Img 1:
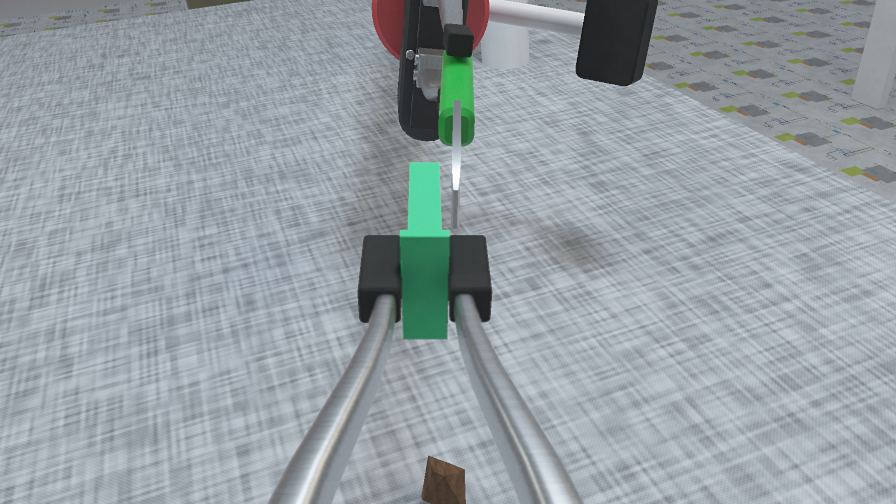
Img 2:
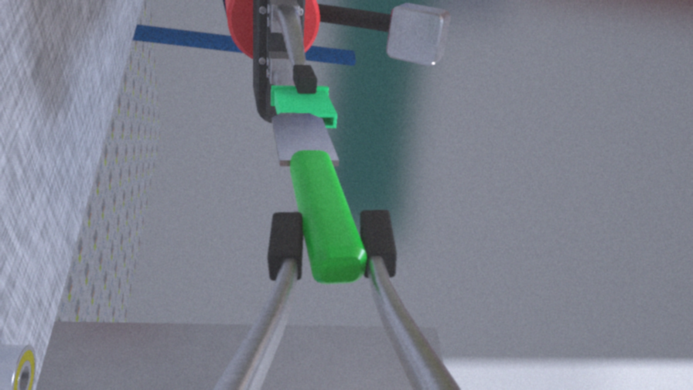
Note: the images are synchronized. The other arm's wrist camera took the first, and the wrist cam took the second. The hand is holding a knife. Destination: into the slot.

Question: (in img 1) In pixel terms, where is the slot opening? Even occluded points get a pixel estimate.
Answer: (424,206)
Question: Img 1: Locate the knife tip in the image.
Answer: (455,209)
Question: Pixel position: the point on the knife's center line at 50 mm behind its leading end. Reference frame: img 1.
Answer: (456,129)
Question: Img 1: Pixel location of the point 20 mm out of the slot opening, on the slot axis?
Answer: (424,166)
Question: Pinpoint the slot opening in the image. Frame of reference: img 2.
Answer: (309,121)
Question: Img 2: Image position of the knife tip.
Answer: (295,114)
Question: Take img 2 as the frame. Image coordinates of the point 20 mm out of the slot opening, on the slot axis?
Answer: (316,140)
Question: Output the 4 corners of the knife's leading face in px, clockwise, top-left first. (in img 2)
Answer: (280,112), (309,113), (309,115), (280,115)
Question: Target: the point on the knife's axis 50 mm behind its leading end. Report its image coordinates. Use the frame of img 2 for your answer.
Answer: (309,163)
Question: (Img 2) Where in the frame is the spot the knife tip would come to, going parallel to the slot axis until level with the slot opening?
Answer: (292,104)
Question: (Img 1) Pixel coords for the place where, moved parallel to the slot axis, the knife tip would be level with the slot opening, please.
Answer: (457,232)
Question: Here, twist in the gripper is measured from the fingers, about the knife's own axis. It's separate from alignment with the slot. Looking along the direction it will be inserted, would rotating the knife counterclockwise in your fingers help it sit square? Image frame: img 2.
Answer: Yes
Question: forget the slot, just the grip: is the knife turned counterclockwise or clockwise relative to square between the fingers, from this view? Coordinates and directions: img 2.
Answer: clockwise
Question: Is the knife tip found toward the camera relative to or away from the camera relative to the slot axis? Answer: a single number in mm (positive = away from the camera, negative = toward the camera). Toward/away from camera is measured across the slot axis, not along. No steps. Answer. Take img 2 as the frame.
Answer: -11
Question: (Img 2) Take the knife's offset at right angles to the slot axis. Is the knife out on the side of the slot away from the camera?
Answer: No
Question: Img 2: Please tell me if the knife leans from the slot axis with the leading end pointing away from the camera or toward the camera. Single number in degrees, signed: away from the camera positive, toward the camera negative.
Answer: 3
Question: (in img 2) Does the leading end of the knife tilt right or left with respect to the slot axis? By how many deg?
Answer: right, 1°
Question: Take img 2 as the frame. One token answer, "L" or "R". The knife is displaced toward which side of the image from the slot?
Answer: L
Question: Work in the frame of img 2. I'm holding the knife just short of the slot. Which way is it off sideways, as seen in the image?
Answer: Left.
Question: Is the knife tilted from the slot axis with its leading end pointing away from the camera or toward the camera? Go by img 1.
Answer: toward
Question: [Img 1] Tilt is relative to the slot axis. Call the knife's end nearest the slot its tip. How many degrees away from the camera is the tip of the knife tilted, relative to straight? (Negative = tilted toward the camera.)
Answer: -2°
